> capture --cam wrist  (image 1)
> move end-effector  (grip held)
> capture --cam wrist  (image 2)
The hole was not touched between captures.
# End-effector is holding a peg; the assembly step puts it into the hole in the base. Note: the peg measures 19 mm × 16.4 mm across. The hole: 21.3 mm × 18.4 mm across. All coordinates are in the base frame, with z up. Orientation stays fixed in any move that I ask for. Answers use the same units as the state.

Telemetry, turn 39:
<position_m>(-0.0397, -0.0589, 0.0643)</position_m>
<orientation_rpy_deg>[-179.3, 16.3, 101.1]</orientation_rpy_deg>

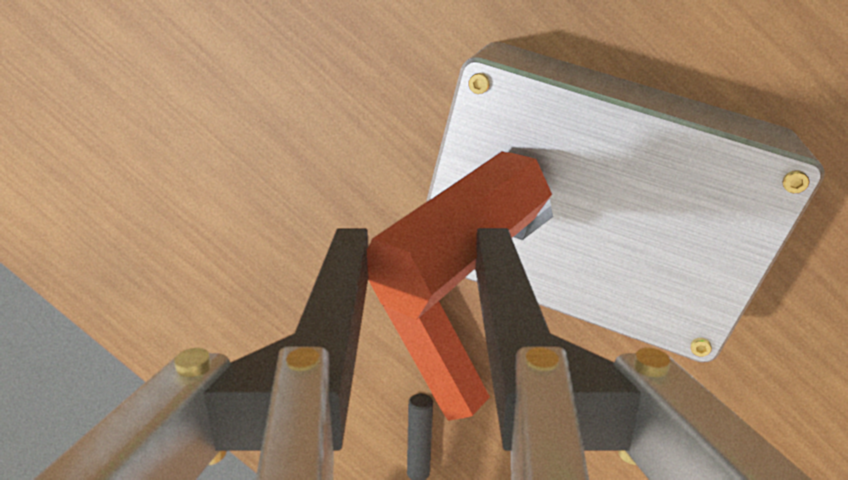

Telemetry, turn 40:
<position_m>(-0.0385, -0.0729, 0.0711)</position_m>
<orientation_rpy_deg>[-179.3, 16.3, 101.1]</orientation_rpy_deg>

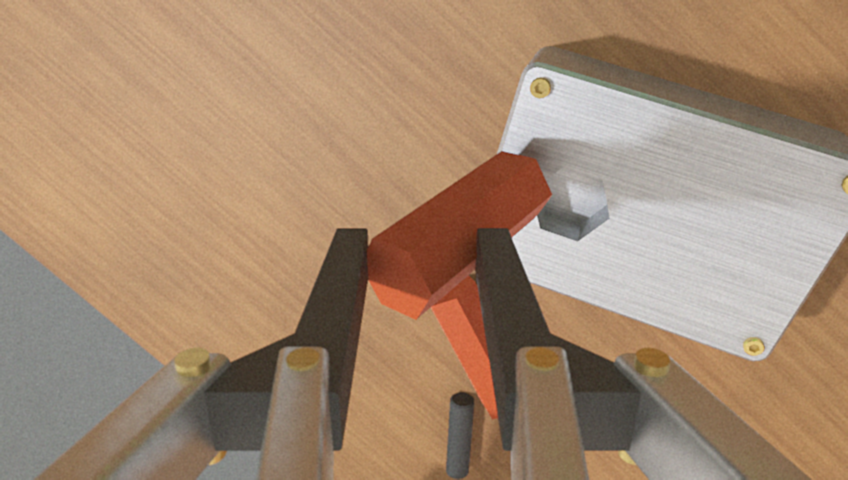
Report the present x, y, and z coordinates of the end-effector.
(-0.0385, -0.0729, 0.0711)
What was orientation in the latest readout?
[-179.3, 16.3, 101.1]
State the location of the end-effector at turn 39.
(-0.0397, -0.0589, 0.0643)
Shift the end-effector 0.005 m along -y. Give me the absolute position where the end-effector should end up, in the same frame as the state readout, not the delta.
(-0.0385, -0.0779, 0.0711)
